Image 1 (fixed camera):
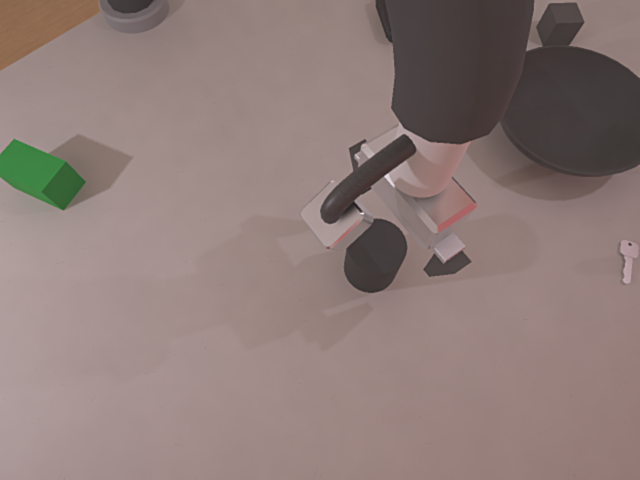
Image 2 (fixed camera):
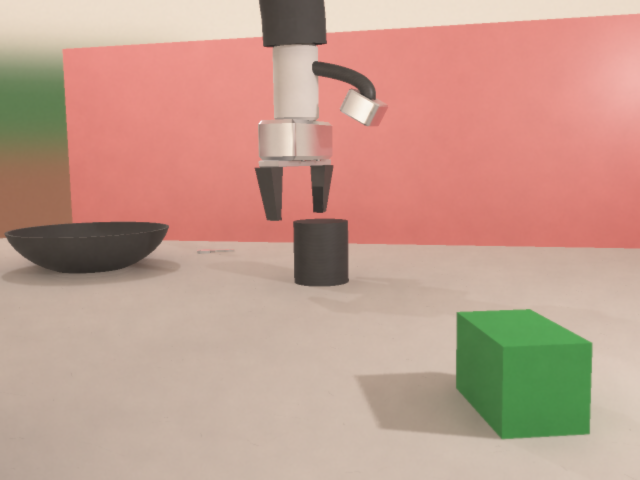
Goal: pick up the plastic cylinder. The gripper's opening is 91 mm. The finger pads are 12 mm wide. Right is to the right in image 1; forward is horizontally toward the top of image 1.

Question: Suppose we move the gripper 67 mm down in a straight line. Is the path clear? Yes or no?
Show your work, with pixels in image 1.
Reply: Path of the gripper's tip: (396, 227) to (385, 254)
Height above the table: 66 mm to -1 mm
After 55 mm, the body of the gripper hits the plastic cylinder at (386, 219).
Answer: No
